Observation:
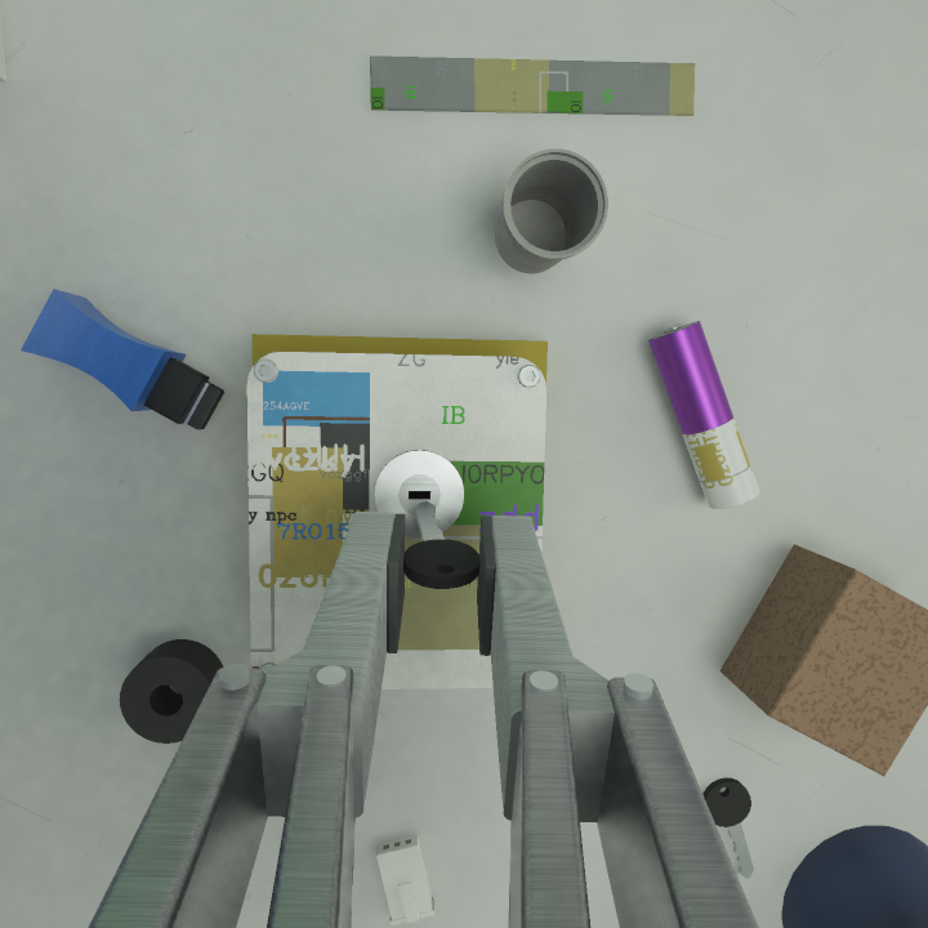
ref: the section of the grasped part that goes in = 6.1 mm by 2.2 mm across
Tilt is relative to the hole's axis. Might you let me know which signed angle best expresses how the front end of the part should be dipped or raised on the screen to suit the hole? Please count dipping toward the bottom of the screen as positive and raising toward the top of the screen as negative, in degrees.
+16°

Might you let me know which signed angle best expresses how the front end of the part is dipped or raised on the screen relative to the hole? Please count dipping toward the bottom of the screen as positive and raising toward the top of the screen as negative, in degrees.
-16°

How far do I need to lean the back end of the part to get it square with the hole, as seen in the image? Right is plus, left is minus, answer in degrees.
-6°

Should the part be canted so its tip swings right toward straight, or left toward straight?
Right

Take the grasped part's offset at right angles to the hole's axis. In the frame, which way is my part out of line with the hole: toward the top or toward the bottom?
bottom

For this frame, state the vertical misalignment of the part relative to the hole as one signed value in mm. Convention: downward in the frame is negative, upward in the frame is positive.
-2.7 mm

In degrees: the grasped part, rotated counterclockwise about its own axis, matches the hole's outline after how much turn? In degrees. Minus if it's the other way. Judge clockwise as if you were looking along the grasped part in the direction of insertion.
-1

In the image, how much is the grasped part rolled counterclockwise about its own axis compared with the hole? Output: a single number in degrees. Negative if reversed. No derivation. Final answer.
+1

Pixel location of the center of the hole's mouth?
(419, 495)

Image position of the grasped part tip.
(424, 505)

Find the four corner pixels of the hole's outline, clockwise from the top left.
(408, 490), (430, 490), (430, 499), (408, 499)

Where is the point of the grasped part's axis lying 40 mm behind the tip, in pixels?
(446, 577)

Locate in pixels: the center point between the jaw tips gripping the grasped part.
(441, 555)

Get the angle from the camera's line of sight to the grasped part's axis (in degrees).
26°

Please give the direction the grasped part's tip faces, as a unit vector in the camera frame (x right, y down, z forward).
[-0.18, -0.37, 0.91]

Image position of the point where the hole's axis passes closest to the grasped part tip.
(419, 495)

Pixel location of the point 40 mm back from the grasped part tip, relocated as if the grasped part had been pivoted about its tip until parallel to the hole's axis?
(426, 533)

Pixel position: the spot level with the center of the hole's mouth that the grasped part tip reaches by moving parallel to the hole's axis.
(424, 504)
